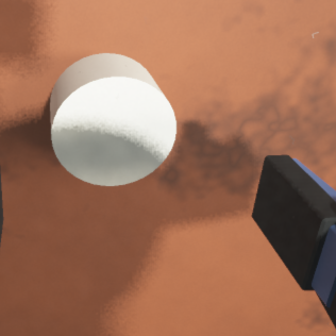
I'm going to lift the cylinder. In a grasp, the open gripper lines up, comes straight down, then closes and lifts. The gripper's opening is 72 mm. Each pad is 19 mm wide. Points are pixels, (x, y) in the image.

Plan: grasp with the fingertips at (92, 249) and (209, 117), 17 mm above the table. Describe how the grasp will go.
A finger catches its edge, and pushes it aside.
